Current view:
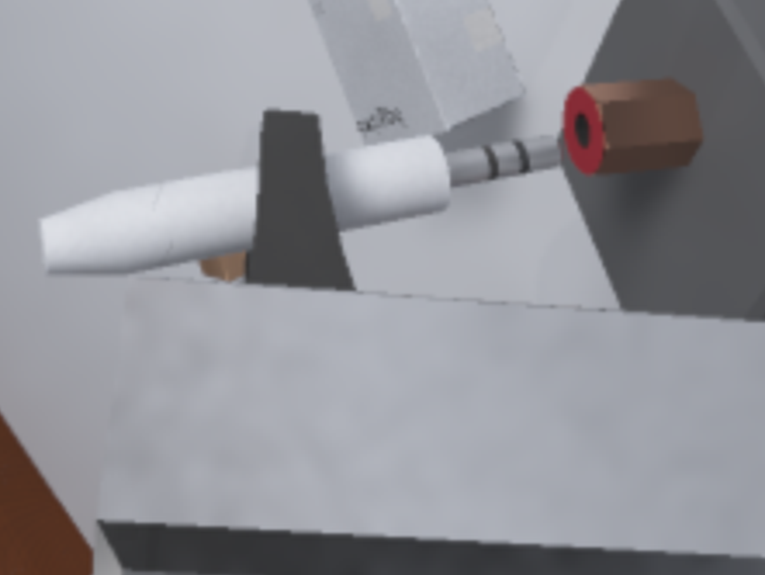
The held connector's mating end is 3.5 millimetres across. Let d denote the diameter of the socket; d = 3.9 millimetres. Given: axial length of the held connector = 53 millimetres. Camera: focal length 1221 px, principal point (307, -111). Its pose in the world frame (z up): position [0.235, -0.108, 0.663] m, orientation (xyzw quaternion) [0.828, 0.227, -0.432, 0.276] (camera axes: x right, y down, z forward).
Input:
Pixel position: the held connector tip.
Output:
(557, 150)
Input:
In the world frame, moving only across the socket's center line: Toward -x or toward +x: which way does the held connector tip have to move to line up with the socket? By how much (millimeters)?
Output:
-x, 3.4 mm
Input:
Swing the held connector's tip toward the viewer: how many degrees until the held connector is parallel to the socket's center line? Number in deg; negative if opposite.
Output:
2
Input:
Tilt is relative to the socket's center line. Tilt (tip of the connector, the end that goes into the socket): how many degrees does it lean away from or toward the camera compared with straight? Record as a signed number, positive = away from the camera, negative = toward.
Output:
2°
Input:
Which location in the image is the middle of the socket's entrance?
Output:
(582, 130)
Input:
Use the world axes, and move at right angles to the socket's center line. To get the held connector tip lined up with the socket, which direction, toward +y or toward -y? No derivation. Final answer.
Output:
-y
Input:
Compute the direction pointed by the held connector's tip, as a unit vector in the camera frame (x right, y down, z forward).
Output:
[0.95, -0.11, 0.29]
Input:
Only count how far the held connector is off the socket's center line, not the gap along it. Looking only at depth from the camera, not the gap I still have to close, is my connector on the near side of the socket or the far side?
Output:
It's on the near side.
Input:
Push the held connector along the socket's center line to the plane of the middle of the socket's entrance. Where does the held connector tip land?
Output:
(600, 146)
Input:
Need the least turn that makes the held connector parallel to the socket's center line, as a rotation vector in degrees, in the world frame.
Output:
[-1, -5, 0]
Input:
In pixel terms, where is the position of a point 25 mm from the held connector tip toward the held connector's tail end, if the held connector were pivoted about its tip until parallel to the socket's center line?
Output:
(327, 171)
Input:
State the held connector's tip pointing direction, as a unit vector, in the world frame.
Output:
[0.26, 0.02, -0.97]
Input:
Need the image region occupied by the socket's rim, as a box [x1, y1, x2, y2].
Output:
[574, 112, 591, 148]
